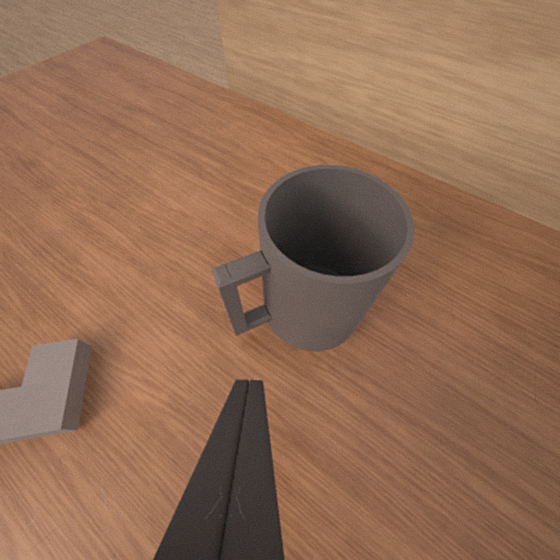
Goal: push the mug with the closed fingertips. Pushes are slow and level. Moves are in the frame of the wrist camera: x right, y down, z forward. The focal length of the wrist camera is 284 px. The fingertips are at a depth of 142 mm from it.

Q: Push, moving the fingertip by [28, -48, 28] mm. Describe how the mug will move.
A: It slides along with almost no turn.

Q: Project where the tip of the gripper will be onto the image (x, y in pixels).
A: [301, 287]

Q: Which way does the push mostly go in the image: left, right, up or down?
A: up

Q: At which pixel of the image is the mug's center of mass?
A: [311, 279]
